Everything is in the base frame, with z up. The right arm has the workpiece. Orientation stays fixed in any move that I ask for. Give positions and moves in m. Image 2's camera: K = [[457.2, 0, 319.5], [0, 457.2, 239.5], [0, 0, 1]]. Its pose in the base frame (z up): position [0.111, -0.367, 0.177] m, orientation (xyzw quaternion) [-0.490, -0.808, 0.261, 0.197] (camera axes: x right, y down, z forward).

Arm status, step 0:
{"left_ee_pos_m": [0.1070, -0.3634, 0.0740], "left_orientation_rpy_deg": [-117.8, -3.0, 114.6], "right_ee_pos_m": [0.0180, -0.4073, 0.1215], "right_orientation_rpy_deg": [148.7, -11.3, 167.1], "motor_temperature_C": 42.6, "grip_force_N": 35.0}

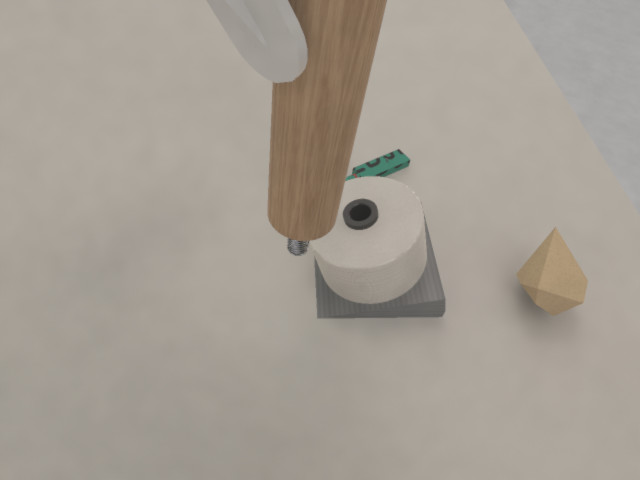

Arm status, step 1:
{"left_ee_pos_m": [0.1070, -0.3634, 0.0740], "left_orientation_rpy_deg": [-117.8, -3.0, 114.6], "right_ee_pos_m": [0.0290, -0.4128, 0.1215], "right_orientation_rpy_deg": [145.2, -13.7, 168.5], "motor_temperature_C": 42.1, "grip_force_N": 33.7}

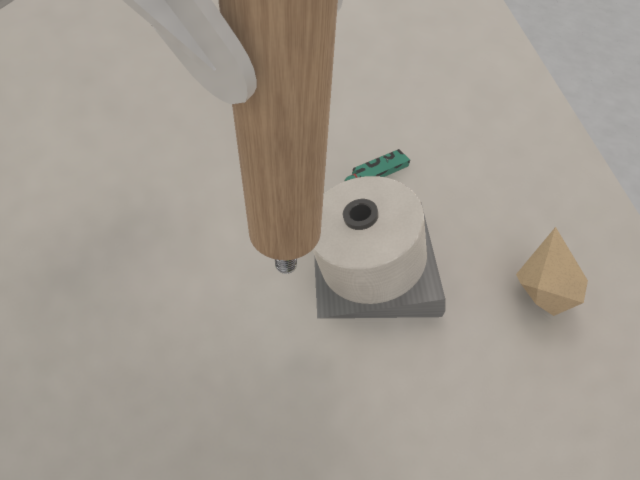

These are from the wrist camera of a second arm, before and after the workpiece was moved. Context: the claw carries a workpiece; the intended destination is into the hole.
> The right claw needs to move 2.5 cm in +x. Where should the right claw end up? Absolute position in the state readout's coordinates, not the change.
[0.0540, -0.4128, 0.1215]
